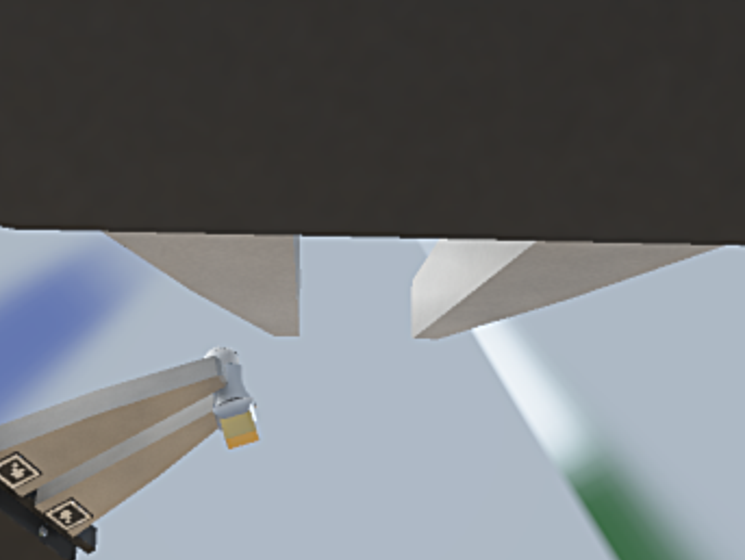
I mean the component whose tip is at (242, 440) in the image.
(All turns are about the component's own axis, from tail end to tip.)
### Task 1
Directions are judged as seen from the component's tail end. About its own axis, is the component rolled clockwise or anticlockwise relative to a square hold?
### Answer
Anticlockwise
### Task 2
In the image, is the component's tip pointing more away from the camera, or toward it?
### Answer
Toward
